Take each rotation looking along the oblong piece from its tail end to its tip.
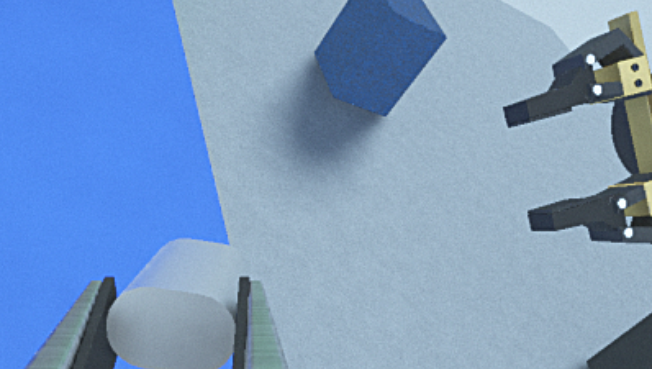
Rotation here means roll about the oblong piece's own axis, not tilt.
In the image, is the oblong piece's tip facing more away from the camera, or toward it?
away
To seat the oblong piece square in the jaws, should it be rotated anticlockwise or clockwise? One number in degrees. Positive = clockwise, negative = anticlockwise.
-8.6
